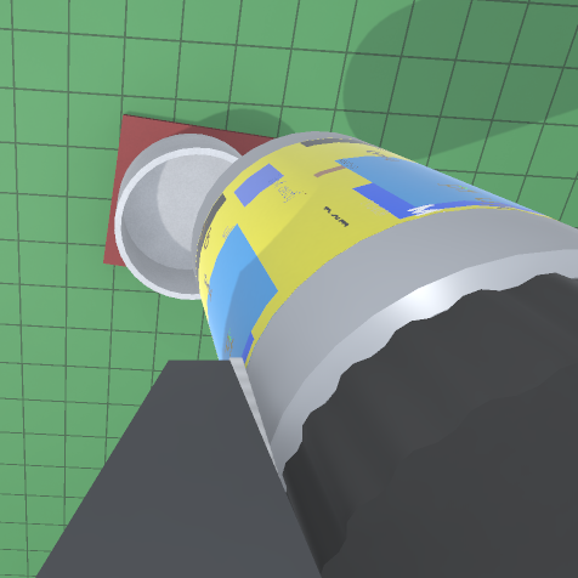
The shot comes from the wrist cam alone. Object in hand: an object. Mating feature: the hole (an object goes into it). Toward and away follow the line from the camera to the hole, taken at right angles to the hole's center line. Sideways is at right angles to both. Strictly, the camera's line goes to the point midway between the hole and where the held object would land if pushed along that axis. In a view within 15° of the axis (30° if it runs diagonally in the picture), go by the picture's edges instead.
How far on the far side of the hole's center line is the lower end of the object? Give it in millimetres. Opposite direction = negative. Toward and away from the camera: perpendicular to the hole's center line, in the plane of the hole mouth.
-8.7
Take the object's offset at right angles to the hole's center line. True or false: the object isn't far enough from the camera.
True
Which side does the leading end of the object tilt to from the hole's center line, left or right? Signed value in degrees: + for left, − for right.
+1
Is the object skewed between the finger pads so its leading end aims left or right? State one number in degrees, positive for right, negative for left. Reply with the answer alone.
-1
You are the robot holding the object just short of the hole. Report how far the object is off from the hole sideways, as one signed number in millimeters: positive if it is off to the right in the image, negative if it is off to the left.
+26.1 mm
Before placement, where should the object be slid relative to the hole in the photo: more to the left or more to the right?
It should be slid more to the left.
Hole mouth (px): (194, 228)
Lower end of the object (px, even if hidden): (300, 242)
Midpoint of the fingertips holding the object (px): (432, 402)
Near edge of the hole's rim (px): (161, 163)
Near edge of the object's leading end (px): (260, 151)
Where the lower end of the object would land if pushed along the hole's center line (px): (249, 176)
